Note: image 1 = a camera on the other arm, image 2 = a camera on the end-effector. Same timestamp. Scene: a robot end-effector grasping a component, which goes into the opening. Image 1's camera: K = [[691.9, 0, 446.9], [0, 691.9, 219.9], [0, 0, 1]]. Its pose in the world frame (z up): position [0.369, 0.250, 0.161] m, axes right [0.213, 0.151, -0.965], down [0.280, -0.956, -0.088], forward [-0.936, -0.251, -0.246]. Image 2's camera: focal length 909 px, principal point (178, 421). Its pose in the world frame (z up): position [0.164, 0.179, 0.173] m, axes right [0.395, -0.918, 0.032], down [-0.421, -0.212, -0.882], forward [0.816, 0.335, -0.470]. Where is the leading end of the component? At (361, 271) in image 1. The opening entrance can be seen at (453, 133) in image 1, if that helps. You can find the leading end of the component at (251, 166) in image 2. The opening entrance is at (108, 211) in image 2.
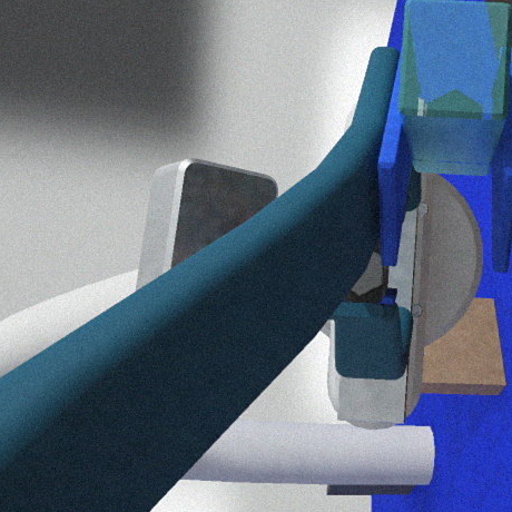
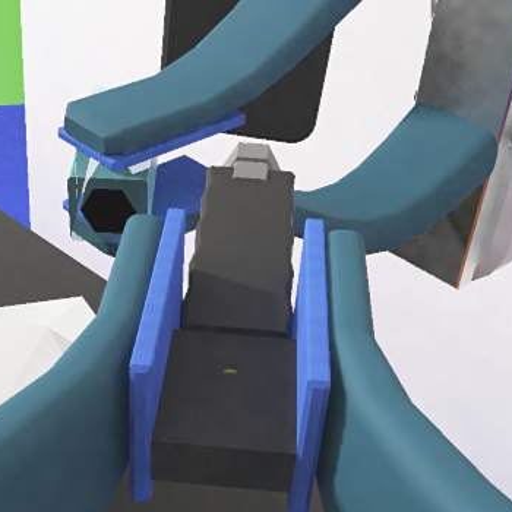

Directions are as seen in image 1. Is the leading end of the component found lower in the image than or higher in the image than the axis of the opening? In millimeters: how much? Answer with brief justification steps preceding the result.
Tip at (361, 271), opening at (453, 133)
Gap along the axis ≈ 8.8 mm
Pushed straight in, it lands at (352, 268)
Its miss has a component of 135.2 px down in the image
Scale that way ≈ 7.35 px/mm
Offset = 135.2 / 7.35 = 18.4 mm
Answer: Lower, 18.4 mm
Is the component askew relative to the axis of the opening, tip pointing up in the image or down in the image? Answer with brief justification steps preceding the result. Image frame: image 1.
Tip at (361, 271)
50 mm back along its center line: (377, 263)
If it were straight, that would be at (389, 278)
The difference has a component of 15.1 px up in the image
At about 4.6 px/mm, that's 15.1 / 4.6 = 3.3 mm
Its back end leans asin(3.3 / 50) = 4° that way, so its tip points down in the image
Answer: Down
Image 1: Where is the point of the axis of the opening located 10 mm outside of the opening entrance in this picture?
(453, 148)
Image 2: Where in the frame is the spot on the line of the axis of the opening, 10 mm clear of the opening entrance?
(100, 249)
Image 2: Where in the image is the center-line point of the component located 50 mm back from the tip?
(226, 417)
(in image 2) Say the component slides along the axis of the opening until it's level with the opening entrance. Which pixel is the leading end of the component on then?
(250, 134)
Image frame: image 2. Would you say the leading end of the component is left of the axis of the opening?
No
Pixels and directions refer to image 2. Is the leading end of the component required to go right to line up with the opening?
No
